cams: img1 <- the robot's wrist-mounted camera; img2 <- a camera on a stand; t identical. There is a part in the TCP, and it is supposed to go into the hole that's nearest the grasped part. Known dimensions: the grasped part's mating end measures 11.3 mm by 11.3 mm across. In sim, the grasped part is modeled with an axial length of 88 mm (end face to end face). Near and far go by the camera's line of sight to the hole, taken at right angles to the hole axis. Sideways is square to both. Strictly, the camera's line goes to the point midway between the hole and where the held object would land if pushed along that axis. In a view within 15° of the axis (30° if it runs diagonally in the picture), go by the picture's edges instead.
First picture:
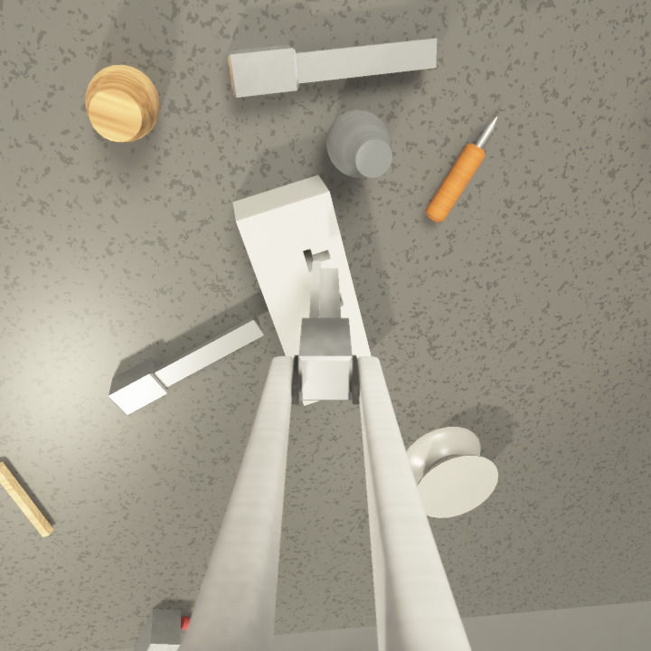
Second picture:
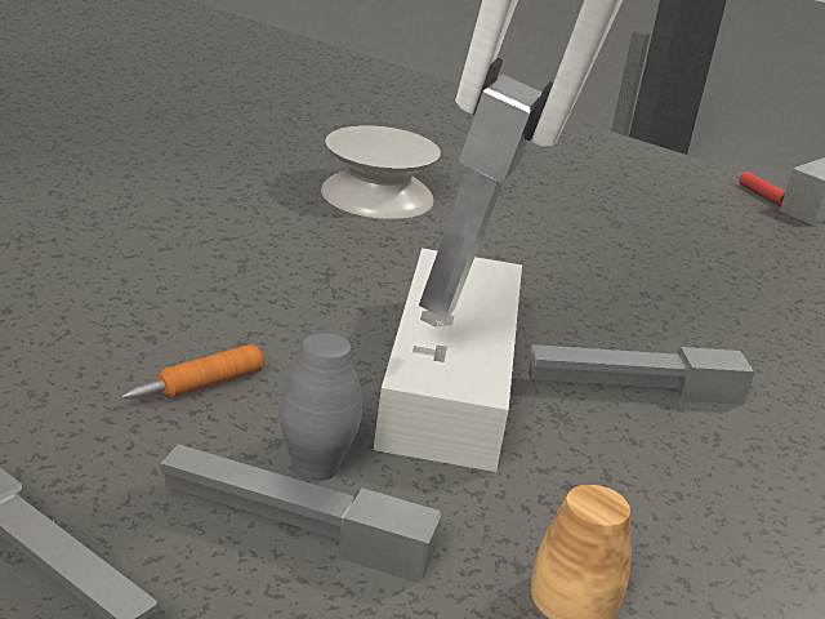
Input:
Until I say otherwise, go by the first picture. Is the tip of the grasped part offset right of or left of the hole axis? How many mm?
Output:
0 mm
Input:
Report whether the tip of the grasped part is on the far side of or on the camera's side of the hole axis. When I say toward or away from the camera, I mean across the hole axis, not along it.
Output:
camera's side
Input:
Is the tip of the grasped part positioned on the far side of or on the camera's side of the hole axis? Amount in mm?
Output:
1 mm to the camera's side
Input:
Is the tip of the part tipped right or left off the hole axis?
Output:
right
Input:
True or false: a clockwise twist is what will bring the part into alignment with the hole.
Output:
False
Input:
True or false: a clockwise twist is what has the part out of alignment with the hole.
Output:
True
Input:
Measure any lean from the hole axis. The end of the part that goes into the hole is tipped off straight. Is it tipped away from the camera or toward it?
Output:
away
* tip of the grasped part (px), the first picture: (325, 272)
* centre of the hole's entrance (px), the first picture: (317, 258)
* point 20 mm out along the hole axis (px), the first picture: (326, 277)
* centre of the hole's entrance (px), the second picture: (429, 351)
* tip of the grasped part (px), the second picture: (434, 310)
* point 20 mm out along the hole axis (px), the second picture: (436, 302)
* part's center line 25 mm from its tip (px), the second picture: (455, 254)
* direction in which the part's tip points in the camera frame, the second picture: [-0.27, 0.76, 0.59]
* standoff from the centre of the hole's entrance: 17 mm
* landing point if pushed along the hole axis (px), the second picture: (428, 352)
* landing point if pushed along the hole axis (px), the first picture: (318, 256)
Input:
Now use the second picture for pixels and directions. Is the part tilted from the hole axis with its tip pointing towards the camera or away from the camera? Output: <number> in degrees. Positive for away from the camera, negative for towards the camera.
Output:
8
